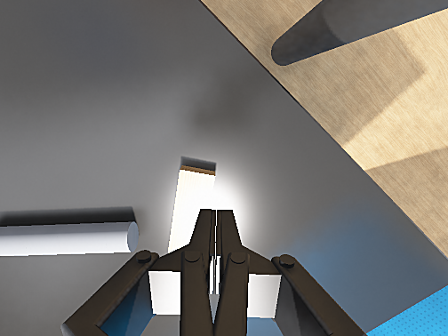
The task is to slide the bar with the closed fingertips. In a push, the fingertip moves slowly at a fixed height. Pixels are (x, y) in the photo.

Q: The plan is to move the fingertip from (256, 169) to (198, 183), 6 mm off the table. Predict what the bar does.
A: It slides, and turns counterclockwise by about 20° (seen from above).
